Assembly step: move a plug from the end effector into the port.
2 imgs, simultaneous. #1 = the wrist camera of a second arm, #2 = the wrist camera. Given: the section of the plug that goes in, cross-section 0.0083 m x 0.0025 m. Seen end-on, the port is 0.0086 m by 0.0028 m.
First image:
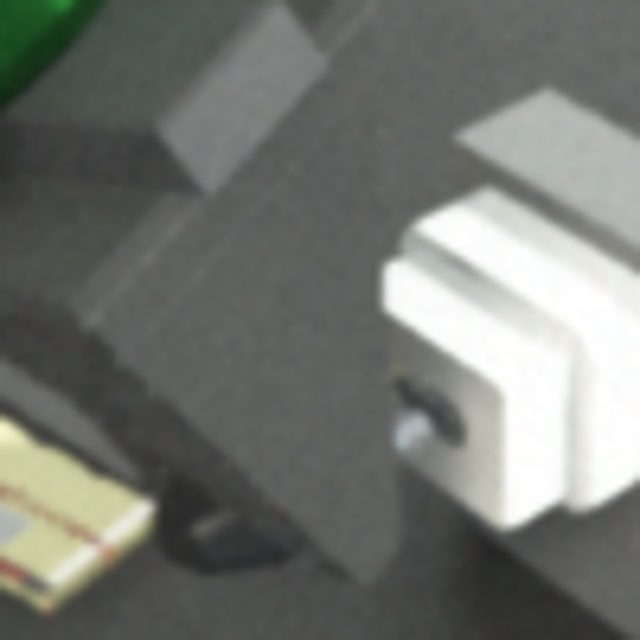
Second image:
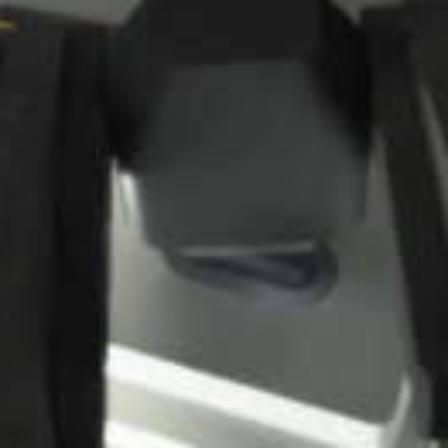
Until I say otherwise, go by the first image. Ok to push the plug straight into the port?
No. Turn the plug 21 degrees clockwise, as seen from its back end. Then slide it straight in.
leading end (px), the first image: (404, 419)
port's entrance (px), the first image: (426, 406)
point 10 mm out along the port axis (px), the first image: (337, 455)
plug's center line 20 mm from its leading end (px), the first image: (218, 521)
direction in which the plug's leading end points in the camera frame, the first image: [0.79, -0.47, 0.38]
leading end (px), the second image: (246, 236)
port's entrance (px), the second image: (248, 255)
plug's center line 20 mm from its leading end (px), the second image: (235, 62)
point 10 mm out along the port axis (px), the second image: (240, 181)
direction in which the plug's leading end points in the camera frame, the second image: [0.10, 0.55, 0.83]
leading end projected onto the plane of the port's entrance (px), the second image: (248, 254)
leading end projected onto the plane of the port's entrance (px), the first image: (426, 407)
